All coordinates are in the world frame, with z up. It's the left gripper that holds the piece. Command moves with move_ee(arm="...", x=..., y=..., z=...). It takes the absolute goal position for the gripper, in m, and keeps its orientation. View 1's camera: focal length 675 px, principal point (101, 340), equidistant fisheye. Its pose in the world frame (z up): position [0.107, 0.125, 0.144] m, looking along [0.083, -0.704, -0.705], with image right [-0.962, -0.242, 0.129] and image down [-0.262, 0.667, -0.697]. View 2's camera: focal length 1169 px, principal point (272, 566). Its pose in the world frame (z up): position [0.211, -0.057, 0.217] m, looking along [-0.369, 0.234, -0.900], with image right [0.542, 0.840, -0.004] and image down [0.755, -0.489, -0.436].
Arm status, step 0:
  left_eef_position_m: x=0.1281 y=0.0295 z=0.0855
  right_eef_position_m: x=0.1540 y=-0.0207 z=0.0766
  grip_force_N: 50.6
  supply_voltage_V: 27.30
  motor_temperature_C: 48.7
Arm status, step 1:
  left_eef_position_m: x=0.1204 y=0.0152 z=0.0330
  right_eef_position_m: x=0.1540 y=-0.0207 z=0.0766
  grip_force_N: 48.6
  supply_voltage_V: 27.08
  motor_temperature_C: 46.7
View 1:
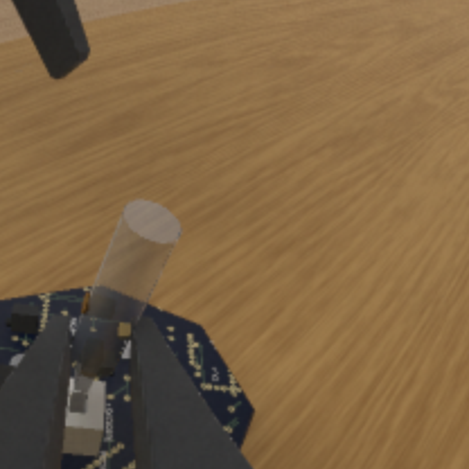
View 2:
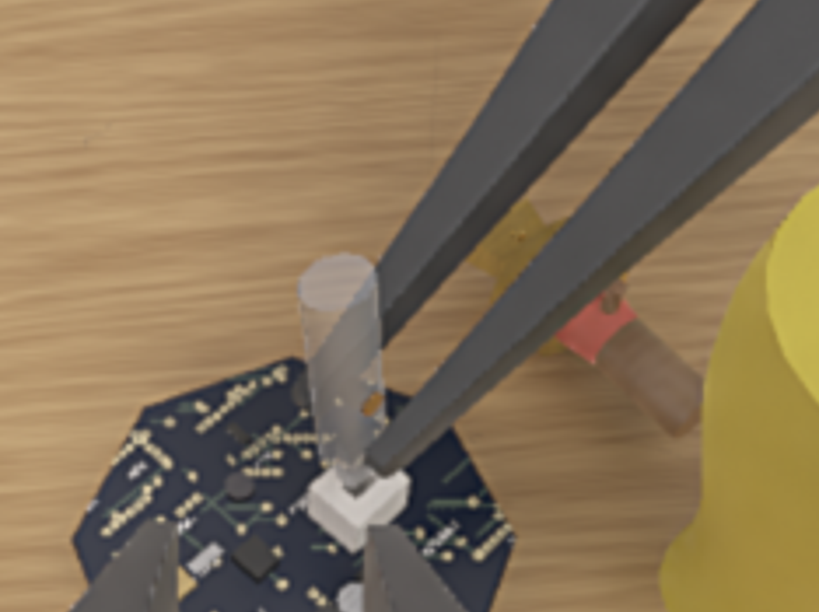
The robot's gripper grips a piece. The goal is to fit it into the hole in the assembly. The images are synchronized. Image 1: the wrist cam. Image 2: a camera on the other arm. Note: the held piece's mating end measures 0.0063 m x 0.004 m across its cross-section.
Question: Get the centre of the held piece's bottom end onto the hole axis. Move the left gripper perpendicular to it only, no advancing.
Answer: move_ee(arm="left", x=0.1198, y=0.0171, z=0.0330)

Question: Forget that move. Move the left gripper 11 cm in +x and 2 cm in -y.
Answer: move_ee(arm="left", x=0.2304, y=-0.0048, z=0.0330)
